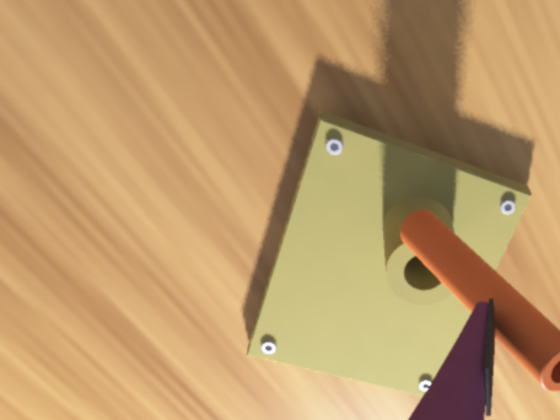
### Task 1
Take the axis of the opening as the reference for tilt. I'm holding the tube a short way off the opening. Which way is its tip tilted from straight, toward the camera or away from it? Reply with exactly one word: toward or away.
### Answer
toward
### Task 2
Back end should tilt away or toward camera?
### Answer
toward
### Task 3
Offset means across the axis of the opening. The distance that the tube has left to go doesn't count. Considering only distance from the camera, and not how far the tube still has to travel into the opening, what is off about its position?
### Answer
It is too close to the camera
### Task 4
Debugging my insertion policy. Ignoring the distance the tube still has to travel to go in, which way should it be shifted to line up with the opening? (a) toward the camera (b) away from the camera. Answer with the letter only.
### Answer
b
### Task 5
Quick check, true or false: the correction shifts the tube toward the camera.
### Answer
False
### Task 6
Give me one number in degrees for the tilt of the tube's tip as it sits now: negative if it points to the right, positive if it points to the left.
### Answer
+21°
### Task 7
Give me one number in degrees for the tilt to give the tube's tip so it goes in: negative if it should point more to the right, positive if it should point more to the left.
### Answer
-21°
